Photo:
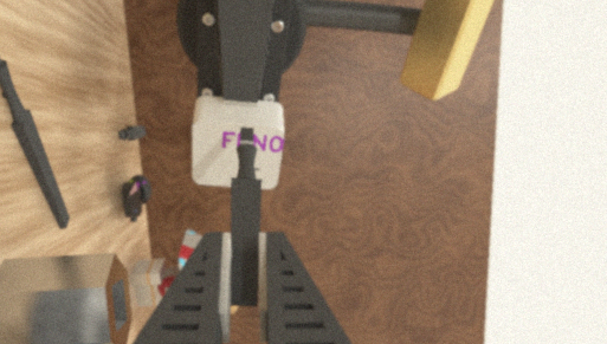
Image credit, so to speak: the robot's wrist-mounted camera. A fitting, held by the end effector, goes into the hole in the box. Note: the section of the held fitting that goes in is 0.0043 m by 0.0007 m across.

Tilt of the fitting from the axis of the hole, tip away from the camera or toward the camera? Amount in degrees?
0.0°
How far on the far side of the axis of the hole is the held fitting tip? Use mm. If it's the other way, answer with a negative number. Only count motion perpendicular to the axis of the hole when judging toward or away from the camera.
-21.2
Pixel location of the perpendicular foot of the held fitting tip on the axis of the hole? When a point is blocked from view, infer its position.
[253, 180]
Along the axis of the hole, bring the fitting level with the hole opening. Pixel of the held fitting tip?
[247, 117]
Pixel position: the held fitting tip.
[247, 128]
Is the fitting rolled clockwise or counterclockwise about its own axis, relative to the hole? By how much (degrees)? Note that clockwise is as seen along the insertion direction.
Hard to tell from this view: probably between 20.0° clockwise and 9.0° counterclockwise. I'd look again from closer, or from another side.
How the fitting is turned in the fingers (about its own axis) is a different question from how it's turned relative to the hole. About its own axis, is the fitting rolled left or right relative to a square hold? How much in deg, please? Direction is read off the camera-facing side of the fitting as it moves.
Hard to tell from this view: probably between 19.0° left and 10.0° right. I'd look again from closer, or from another side.
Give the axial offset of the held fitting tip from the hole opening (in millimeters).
6.3 mm
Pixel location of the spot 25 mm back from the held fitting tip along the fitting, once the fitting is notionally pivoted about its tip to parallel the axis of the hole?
[246, 176]
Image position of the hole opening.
[253, 169]
